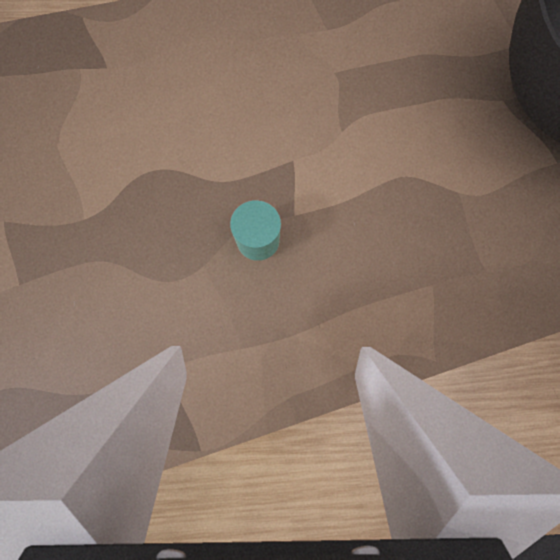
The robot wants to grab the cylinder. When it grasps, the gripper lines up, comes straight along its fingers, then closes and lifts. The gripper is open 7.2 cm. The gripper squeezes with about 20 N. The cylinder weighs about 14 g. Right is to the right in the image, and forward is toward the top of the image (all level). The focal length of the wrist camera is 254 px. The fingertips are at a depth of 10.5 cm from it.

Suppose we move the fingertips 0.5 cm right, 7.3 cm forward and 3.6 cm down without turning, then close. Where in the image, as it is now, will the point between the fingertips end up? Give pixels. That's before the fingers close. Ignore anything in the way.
(280, 229)

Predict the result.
It's held firmly, and lifts cleanly.
